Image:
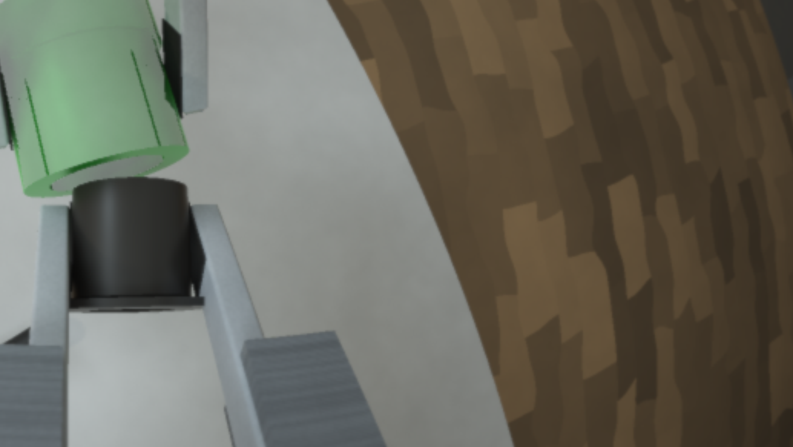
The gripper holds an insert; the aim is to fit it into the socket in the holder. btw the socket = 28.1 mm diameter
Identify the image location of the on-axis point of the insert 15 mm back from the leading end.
(131, 254)

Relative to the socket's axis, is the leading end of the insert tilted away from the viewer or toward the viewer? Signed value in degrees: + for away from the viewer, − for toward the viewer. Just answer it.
6

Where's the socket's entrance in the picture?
(107, 174)

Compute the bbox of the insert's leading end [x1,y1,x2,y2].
[72, 176, 187, 203]

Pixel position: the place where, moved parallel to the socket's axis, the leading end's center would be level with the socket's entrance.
(124, 170)

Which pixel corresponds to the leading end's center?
(130, 191)

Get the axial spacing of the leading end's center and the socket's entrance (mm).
5.4

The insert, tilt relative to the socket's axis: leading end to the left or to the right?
Right

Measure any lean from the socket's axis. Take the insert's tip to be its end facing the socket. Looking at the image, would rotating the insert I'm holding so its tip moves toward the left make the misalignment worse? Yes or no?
No

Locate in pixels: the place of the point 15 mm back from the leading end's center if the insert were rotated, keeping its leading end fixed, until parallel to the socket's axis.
(146, 252)

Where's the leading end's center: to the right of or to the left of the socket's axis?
Right

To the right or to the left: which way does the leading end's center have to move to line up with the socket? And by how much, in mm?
4.1 mm left
